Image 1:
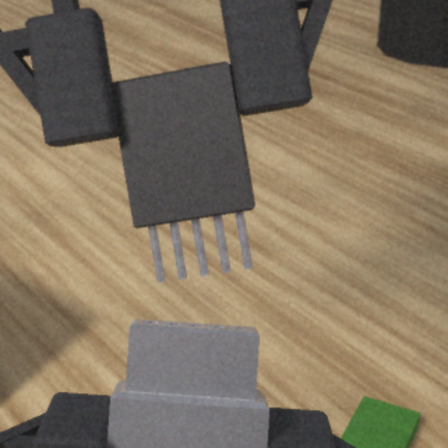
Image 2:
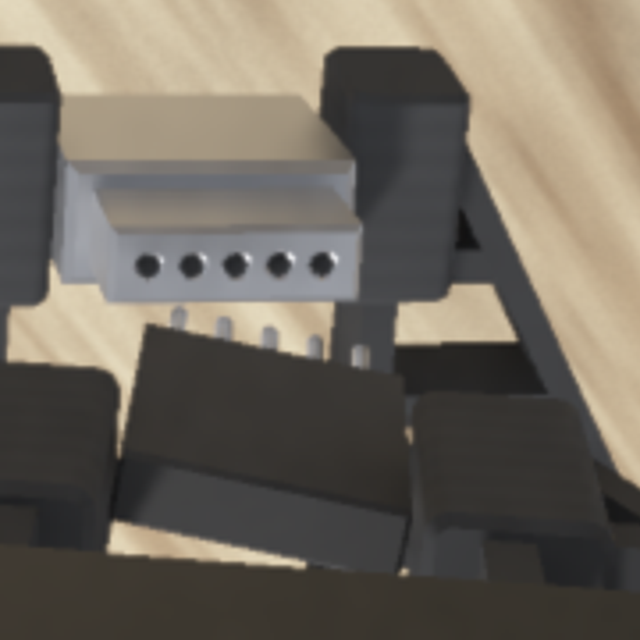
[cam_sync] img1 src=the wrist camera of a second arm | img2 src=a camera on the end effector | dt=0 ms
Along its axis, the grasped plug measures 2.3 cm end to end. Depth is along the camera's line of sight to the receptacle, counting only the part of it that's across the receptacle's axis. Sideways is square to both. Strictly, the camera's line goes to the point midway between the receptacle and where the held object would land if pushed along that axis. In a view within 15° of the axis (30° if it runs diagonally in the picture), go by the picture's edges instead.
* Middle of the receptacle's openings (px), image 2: (236, 266)
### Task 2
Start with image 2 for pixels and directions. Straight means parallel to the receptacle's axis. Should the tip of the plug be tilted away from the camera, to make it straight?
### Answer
No
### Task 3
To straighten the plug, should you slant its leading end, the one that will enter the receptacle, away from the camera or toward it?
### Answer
toward
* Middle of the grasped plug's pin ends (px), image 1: (204, 275)
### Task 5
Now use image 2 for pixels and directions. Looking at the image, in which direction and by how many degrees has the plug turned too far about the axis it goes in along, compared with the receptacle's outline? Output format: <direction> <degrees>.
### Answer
clockwise 8.3
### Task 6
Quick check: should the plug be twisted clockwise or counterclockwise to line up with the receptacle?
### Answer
counterclockwise
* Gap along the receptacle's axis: 6.0 mm
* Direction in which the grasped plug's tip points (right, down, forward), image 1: [0.17, 0.99, 0.00]
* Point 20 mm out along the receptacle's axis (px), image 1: (206, 152)
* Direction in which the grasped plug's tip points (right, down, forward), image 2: [0.06, -0.12, 0.99]
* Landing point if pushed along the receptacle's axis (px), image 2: (247, 296)
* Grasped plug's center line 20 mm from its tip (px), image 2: (261, 487)
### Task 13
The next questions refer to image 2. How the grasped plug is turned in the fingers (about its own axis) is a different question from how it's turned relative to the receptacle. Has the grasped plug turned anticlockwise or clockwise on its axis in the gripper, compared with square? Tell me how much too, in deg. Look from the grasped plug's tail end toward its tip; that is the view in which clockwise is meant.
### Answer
Clockwise, 8.3°
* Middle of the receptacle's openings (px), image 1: (194, 325)
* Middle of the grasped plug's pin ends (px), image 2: (269, 334)
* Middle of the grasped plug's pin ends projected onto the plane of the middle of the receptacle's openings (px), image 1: (201, 328)
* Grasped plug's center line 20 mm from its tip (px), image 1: (175, 101)
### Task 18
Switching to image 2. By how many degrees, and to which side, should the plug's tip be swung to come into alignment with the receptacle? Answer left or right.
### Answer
11.5 degrees, left
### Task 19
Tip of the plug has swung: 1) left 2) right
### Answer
2
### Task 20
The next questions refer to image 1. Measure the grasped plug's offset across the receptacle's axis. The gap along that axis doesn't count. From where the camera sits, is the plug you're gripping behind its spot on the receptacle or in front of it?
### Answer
In front
